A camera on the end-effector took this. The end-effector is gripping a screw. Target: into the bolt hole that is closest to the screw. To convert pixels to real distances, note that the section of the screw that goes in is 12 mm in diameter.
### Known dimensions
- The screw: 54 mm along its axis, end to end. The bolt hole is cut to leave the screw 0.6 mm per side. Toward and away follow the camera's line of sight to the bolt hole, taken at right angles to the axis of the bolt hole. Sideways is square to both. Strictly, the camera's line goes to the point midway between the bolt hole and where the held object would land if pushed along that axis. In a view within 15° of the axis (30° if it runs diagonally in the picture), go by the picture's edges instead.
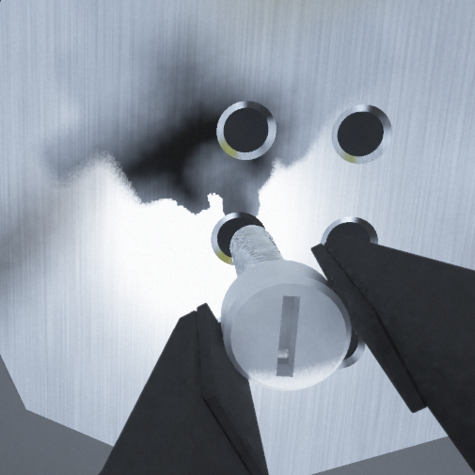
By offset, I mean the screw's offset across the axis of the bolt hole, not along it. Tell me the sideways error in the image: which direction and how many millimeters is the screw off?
Right, 3 mm
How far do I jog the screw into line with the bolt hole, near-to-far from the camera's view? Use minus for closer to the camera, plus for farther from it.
+4 mm
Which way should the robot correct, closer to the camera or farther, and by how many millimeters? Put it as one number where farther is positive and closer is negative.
+4 mm
